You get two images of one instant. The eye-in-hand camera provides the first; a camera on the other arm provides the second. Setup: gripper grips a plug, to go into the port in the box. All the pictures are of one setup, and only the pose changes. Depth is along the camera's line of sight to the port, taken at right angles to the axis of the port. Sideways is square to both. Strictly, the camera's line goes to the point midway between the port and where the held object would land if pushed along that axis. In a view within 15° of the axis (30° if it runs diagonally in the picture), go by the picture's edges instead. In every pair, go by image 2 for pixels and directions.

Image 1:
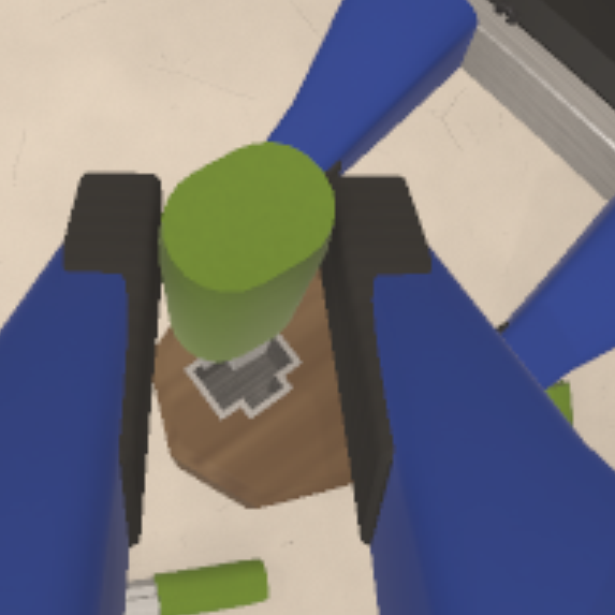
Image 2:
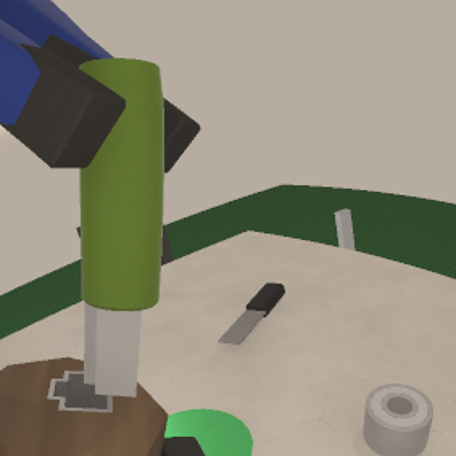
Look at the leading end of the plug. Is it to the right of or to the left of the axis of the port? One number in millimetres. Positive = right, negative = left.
+5.2
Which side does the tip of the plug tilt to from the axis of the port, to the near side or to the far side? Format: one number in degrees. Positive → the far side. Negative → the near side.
0
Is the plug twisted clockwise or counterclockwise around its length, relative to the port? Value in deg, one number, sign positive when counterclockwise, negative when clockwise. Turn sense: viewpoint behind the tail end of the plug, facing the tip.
-5
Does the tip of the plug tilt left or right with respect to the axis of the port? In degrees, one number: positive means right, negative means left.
+2

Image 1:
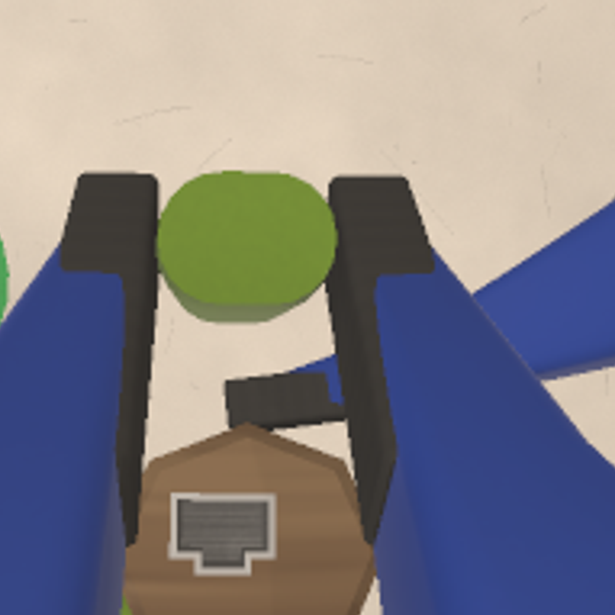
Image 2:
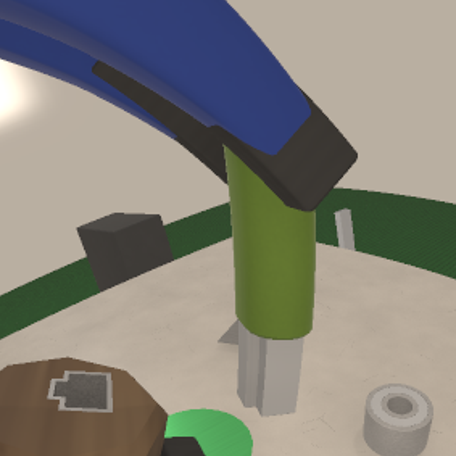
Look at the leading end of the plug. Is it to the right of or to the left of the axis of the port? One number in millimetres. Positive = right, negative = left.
+33.1
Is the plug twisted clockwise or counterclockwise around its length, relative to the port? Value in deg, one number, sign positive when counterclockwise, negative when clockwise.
0
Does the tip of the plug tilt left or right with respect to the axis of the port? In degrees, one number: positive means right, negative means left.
+10

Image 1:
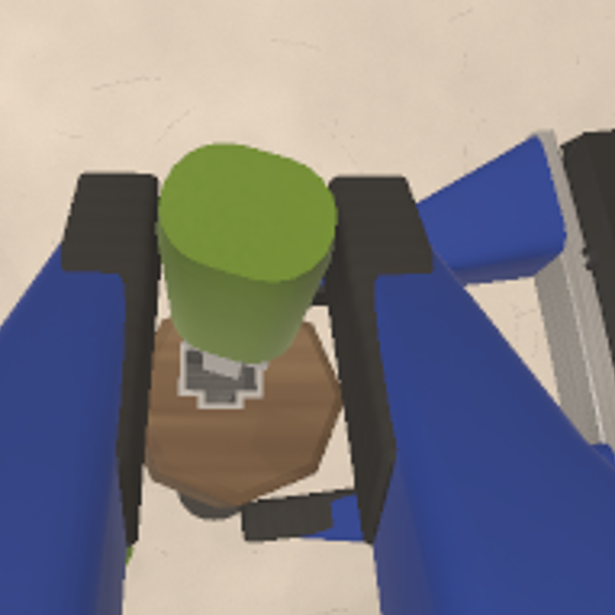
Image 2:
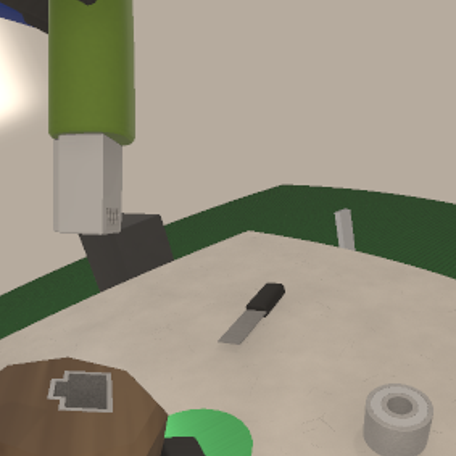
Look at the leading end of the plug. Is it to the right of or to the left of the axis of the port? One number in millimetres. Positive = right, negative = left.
-0.1
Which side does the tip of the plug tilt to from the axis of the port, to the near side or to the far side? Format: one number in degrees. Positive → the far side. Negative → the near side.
-6
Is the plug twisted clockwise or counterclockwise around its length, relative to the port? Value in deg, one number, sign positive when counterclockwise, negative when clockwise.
-17
